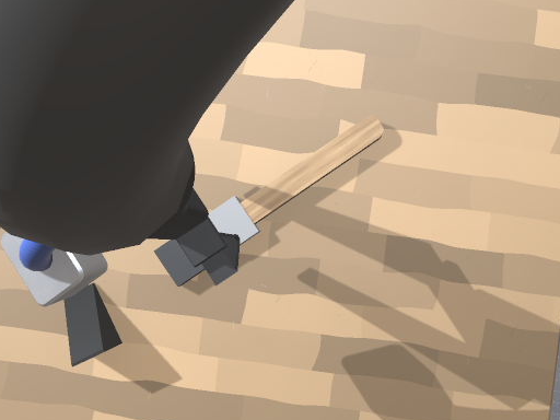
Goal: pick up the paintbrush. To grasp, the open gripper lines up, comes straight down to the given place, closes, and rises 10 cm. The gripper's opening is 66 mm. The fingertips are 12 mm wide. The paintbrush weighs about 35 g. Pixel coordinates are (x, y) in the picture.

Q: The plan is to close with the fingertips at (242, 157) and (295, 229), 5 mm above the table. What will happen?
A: It's held firmly, and lifts cleanly.
